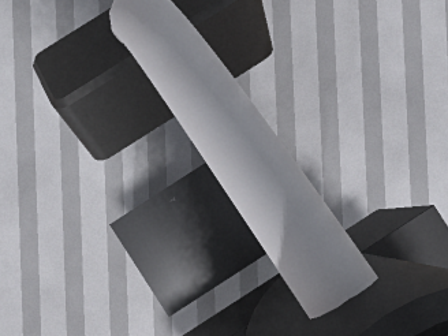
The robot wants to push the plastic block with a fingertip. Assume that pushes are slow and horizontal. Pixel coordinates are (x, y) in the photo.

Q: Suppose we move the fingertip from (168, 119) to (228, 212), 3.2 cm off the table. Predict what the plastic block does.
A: It slides, and turns clockwise by about 35° (seen from above).
